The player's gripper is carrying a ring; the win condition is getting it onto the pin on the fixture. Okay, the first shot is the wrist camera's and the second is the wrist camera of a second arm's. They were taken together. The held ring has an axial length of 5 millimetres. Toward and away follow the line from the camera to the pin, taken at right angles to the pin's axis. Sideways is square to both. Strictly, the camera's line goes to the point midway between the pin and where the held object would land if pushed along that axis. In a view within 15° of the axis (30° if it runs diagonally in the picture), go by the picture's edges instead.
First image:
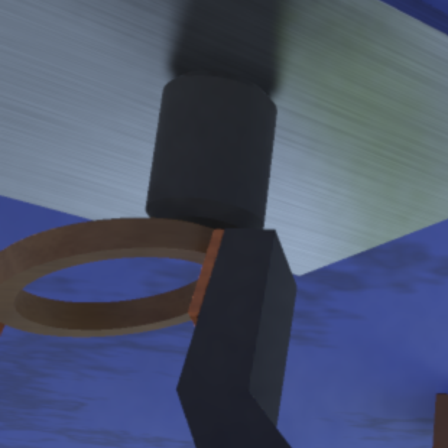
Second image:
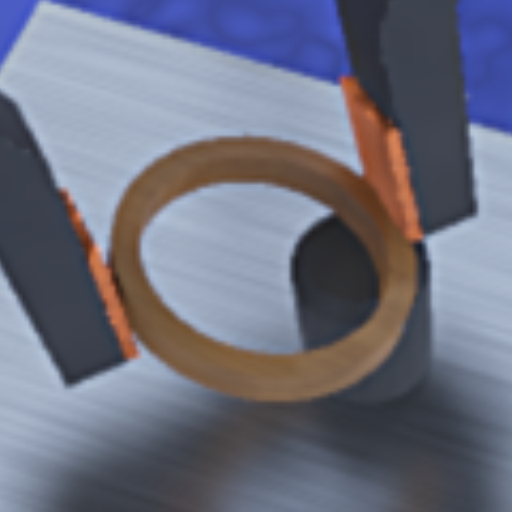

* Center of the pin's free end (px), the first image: [204, 231]
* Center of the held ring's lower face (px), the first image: [118, 266]
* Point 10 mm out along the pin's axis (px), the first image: [195, 297]
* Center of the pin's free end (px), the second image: [358, 256]
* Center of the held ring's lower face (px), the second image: [260, 277]
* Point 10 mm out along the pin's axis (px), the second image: [353, 206]
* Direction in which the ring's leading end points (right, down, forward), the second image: [-0.25, 0.55, 0.80]
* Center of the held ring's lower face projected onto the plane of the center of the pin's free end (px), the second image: [265, 302]
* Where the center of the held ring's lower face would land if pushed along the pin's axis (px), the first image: [123, 231]

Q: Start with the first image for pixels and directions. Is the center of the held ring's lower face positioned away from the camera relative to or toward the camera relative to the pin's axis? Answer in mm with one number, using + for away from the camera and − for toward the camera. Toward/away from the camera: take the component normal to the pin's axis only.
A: 6

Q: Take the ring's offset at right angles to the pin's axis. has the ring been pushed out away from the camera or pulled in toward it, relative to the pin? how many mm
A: pushed out away from the camera, 6 mm

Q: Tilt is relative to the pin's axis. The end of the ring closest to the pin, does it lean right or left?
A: It leans left.
